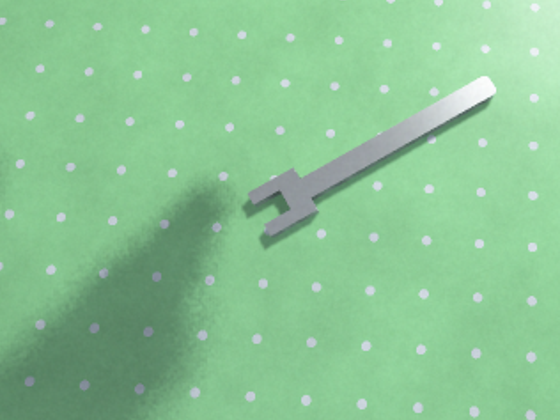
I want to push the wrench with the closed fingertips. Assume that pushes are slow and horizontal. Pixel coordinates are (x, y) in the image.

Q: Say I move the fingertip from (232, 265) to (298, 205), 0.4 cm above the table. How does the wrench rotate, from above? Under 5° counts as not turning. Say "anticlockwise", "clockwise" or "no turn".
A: no turn
